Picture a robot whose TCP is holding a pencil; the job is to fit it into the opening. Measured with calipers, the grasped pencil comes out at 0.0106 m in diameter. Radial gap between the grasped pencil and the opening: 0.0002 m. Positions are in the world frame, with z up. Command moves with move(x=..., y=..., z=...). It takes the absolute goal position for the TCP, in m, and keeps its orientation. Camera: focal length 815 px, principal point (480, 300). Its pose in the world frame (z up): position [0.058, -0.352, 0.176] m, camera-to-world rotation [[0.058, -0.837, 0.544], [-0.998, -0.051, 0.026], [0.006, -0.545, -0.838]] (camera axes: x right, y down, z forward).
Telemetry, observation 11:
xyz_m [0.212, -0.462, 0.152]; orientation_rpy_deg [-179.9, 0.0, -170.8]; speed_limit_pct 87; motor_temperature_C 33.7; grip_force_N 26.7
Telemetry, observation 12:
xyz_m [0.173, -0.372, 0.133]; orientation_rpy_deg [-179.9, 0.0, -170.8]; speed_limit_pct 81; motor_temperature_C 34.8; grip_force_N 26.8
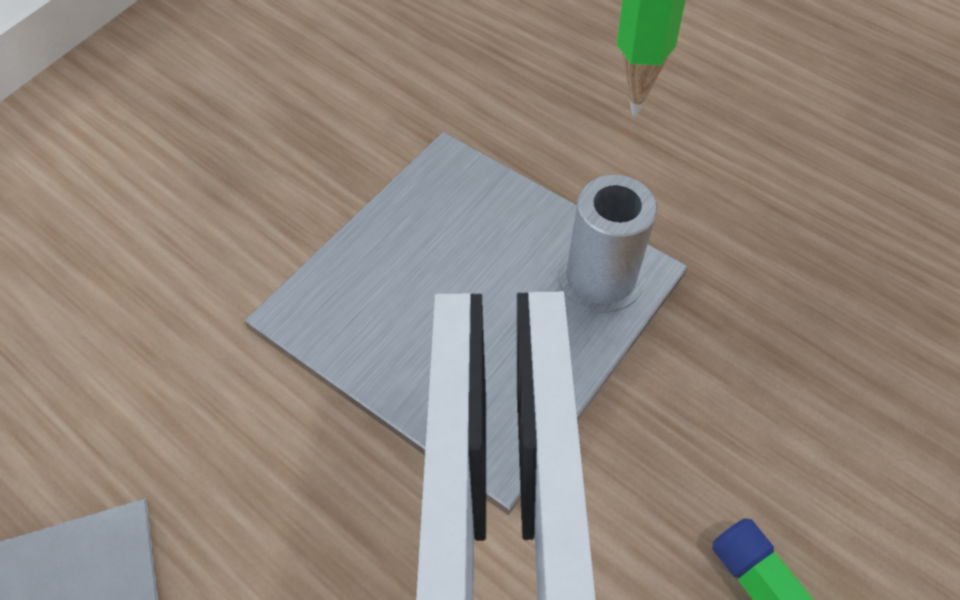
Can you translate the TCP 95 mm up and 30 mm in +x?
move(x=0.203, y=-0.372, z=0.228)
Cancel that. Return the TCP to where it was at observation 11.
move(x=0.212, y=-0.462, z=0.152)
